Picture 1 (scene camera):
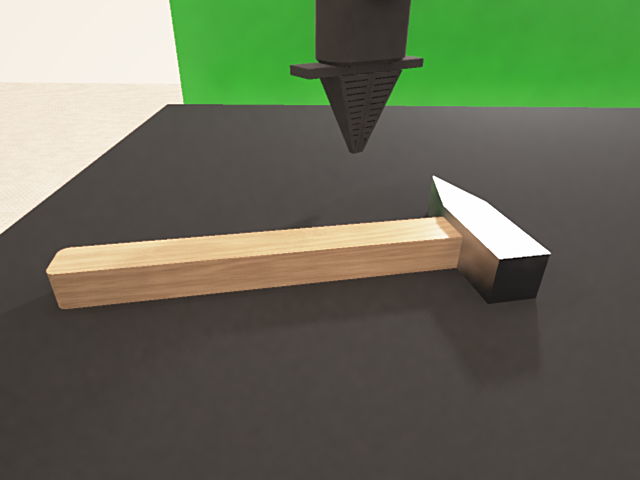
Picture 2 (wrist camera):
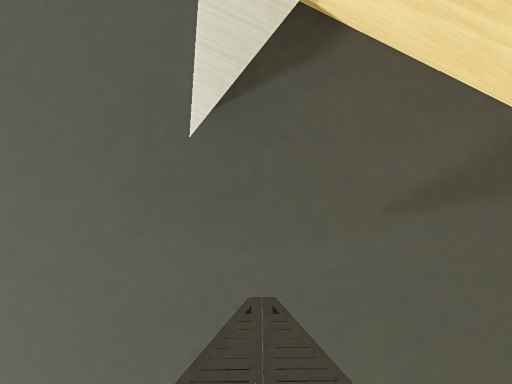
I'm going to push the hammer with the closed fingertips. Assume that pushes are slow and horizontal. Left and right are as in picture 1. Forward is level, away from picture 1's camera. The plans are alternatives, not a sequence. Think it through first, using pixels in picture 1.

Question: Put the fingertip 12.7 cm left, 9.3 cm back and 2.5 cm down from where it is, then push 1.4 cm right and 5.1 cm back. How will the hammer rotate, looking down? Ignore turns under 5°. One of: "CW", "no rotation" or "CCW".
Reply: Center of mass: (452, 240)
Path: (139, 245) to (129, 302)
Looking along the push, its line passes 16.8 cm right of the center of mass.
Pushing on the right turns it counterclockwise.
Answer: CCW

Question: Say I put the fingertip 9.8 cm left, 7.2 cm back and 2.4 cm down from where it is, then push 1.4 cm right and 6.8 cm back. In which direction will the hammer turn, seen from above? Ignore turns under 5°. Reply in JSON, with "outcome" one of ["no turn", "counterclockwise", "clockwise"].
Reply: Center of mass: (452, 240)
Path: (200, 226) to (194, 294)
Looking along the push, its line passes 13.8 cm right of the center of mass.
Pushing on the right turns it counterclockwise.
Answer: {"outcome": "counterclockwise"}
